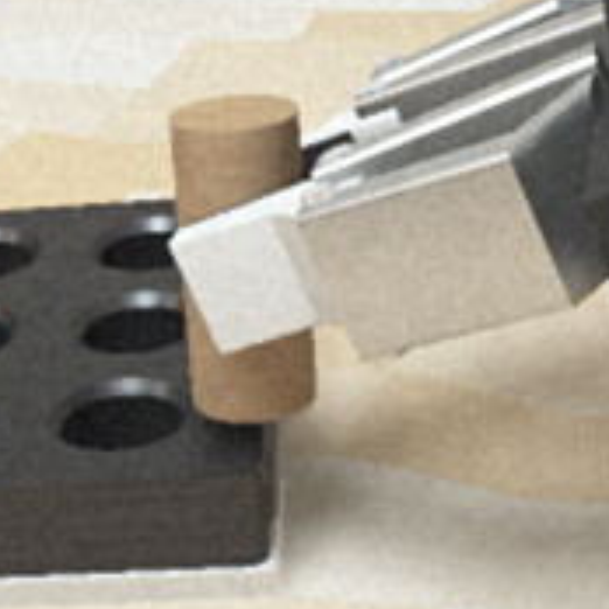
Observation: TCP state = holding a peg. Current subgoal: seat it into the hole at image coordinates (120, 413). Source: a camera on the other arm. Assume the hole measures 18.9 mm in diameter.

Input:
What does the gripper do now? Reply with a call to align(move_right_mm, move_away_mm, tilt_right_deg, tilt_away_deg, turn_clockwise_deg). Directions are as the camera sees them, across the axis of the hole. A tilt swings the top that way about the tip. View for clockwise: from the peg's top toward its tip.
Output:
align(-20.5, 4.4, -1, -5, 0)

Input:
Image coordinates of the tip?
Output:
[255, 396]

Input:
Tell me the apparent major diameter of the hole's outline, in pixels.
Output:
123 px

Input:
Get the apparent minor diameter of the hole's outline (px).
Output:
59 px

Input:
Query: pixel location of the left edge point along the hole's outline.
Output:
[59, 420]

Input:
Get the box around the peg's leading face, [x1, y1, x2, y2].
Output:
[193, 371, 317, 422]

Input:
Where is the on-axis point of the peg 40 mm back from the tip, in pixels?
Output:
[235, 140]

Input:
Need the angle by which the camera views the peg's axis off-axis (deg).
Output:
66 degrees

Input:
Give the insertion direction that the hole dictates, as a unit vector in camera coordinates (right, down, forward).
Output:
[0.12, 0.88, 0.46]

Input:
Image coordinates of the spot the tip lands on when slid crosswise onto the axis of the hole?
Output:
[118, 397]

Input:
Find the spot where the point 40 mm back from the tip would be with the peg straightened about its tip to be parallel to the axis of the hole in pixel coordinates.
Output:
[231, 148]

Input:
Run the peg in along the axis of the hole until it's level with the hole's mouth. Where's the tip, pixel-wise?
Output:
[256, 412]
